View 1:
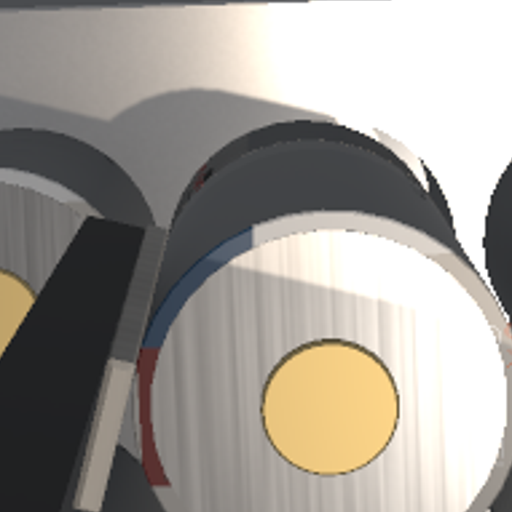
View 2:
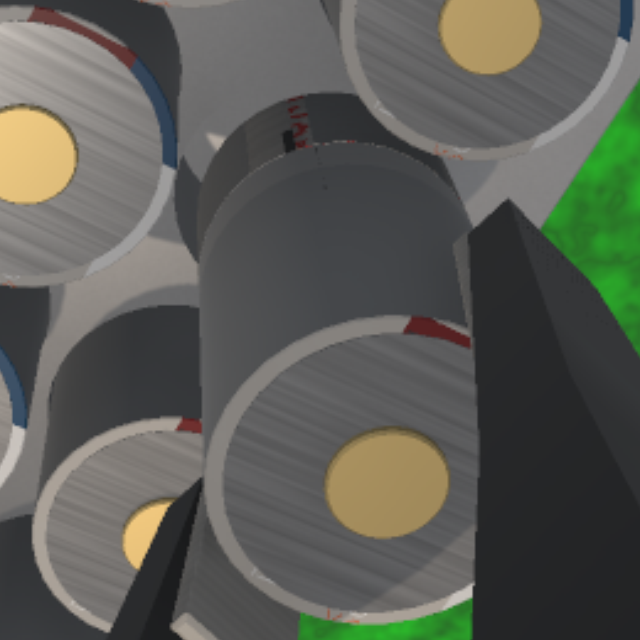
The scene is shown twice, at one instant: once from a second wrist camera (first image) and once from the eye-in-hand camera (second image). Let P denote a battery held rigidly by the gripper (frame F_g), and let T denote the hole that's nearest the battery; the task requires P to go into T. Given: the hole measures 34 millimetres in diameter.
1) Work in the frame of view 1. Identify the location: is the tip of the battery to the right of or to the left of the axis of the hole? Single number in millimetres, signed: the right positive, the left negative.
-2.6
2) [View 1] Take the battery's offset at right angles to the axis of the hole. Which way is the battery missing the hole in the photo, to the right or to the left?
It's missing it to the left.
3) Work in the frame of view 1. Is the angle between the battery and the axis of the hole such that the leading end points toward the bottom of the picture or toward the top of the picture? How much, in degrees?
0°
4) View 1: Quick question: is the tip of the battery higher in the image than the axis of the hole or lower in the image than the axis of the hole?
Higher
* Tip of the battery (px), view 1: (304,255)
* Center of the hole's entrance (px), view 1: (323,250)
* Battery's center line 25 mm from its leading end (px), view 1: (312,303)
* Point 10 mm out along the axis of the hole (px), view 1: (326,266)
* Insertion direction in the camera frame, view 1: [-0.06, -0.11, 0.99]
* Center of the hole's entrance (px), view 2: (301,196)
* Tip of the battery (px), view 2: (326,212)
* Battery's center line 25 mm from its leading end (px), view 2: (346,300)
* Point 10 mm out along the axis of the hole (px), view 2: (307,227)
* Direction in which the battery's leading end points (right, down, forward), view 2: [-0.13, -0.37, 0.92]
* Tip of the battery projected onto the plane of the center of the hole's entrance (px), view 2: (320,185)
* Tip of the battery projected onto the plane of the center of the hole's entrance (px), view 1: (302,240)
